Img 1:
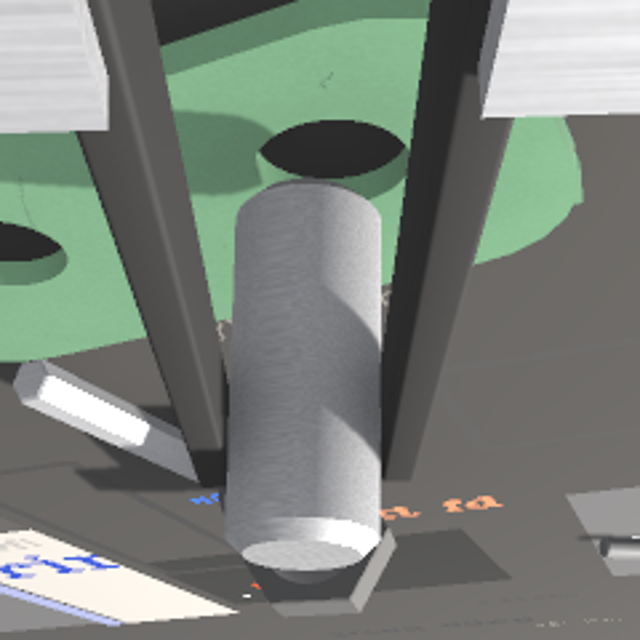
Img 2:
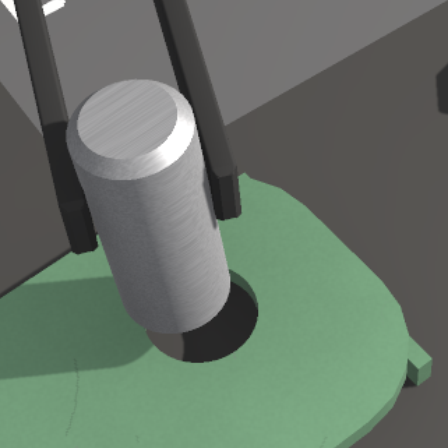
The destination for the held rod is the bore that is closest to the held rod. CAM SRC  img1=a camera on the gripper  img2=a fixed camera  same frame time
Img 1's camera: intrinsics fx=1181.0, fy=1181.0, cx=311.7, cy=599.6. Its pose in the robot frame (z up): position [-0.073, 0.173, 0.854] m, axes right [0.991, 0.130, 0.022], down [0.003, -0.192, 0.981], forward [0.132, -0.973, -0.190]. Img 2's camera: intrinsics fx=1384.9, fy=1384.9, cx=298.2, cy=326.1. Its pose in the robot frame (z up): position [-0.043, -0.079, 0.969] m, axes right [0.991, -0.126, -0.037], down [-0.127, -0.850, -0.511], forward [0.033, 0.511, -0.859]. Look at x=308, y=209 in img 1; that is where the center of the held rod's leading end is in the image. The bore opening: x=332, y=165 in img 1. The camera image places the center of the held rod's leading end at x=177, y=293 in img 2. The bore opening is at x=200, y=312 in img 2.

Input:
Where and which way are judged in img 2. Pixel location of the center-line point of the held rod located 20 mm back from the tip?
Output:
x=156, y=220

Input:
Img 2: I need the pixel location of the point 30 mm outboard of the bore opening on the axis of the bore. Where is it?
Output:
x=180, y=206

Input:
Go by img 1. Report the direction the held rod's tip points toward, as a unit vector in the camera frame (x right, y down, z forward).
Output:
[0.02, -0.98, 0.21]

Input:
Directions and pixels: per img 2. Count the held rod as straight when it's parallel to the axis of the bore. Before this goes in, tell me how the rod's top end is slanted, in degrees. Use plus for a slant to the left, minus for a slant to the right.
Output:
+2°

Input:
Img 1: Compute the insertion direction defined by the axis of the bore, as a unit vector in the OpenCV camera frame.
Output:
[-0.02, -0.98, 0.19]

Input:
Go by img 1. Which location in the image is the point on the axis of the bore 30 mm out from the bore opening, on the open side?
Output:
x=338, y=396

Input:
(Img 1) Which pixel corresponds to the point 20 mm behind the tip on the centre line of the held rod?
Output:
x=305, y=363

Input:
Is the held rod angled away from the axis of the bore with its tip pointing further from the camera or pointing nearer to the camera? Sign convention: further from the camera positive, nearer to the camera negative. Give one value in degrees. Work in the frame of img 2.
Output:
-1

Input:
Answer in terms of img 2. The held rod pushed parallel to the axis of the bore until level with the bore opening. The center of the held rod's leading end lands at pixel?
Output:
x=181, y=313

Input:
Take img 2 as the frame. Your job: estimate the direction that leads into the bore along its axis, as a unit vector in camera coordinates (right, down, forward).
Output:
[0.04, 0.51, 0.86]

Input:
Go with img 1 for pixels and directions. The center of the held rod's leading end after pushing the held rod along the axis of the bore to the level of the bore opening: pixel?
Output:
x=307, y=162
